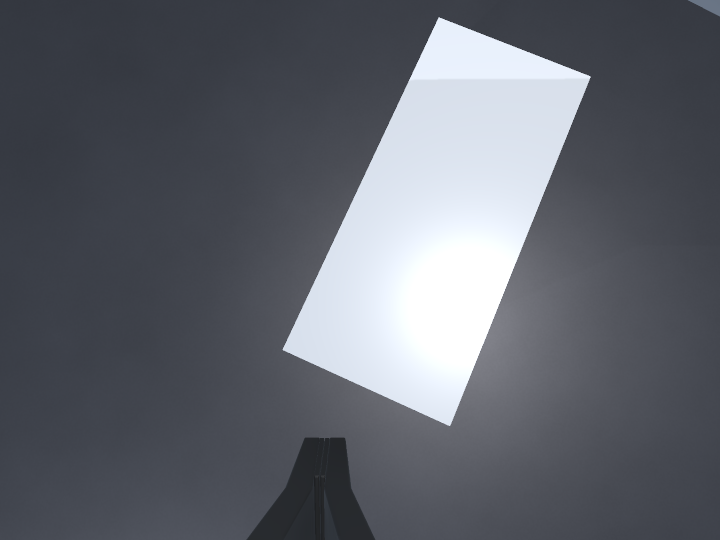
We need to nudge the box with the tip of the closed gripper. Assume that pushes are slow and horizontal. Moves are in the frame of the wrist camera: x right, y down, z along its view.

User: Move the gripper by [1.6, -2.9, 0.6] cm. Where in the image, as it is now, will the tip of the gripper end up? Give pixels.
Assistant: [387, 363]

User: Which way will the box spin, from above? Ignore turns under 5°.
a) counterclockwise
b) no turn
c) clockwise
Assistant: b

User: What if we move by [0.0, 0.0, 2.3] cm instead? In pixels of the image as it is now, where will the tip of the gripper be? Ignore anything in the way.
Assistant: [330, 451]

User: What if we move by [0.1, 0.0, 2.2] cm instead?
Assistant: [332, 453]

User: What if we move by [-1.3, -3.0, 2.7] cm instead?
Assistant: [288, 350]

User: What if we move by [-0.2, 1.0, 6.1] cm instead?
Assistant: [329, 446]
